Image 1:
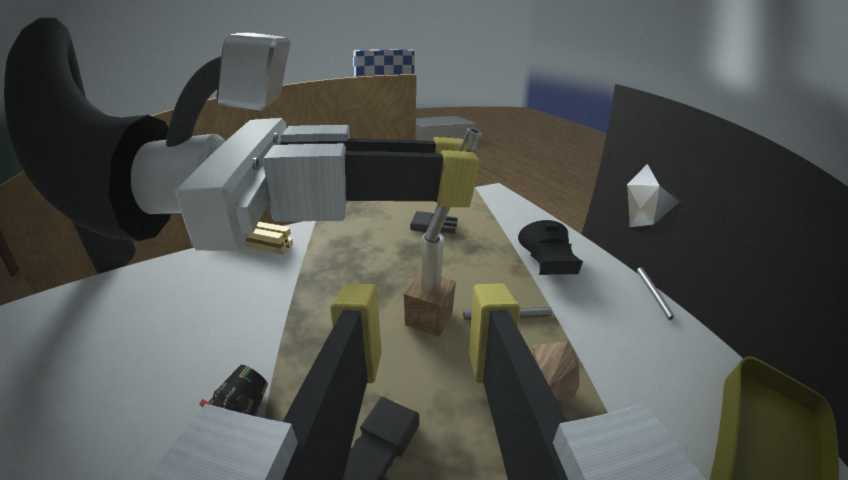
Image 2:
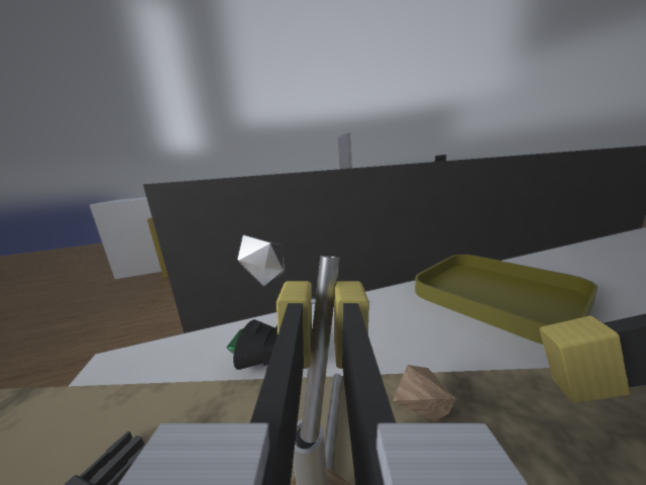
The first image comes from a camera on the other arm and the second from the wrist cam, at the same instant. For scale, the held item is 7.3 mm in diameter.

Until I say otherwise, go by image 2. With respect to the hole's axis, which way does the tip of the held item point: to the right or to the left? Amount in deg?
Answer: Left, 13 deg
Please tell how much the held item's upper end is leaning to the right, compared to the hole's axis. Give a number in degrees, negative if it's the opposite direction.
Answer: 13
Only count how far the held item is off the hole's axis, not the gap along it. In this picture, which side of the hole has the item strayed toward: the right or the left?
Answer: It has strayed toward the right.
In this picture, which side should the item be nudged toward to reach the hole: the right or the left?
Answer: It should be nudged toward the left.
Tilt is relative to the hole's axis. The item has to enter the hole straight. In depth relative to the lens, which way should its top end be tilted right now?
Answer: Toward the lens
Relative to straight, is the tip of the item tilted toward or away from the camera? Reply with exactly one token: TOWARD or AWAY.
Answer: TOWARD
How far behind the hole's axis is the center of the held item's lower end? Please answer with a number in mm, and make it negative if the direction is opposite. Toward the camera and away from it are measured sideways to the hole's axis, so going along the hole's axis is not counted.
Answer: -2
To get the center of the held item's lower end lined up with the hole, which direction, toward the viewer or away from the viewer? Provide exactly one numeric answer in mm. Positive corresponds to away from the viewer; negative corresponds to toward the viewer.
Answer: 2
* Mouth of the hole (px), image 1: (432, 237)
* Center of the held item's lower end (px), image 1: (431, 236)
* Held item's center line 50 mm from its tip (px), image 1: (460, 164)
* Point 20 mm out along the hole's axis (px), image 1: (434, 207)
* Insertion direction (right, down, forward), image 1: [-0.02, 0.85, 0.53]
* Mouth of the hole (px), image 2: (306, 434)
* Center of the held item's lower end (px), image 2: (309, 434)
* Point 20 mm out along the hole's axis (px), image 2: (301, 394)
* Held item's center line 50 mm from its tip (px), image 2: (324, 307)
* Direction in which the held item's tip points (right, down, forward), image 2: [-0.11, 0.99, 0.03]
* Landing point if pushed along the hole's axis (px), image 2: (310, 437)
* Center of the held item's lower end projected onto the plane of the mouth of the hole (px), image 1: (431, 239)
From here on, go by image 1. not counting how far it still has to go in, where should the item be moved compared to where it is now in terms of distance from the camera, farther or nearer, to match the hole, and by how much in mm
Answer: farther, 2 mm
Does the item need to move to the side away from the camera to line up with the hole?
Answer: Yes
